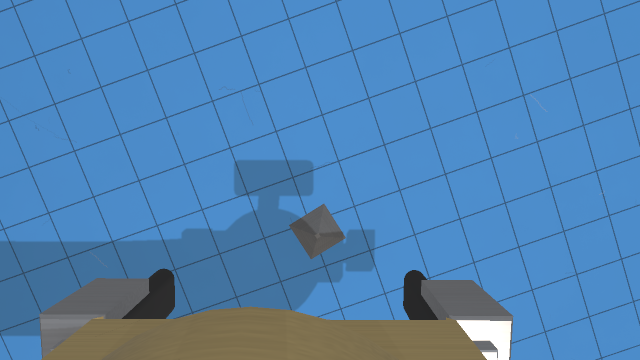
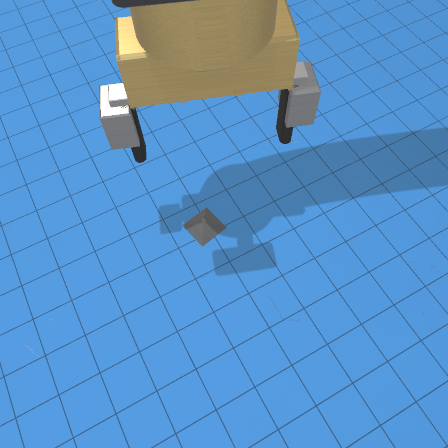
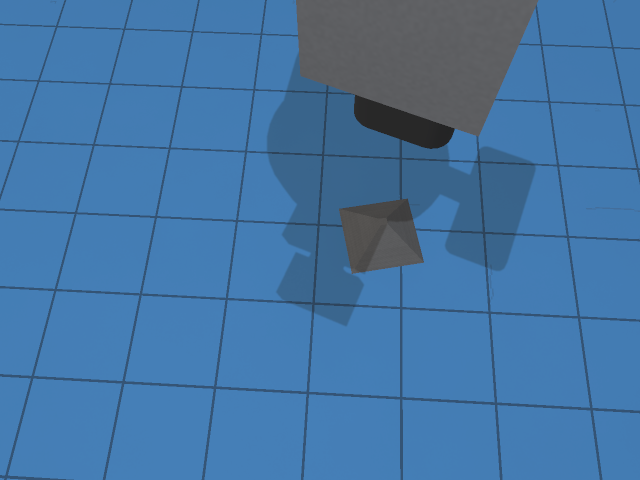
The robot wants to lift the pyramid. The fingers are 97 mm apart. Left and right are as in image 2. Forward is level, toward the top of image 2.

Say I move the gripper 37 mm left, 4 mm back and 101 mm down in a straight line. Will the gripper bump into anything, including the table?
No.
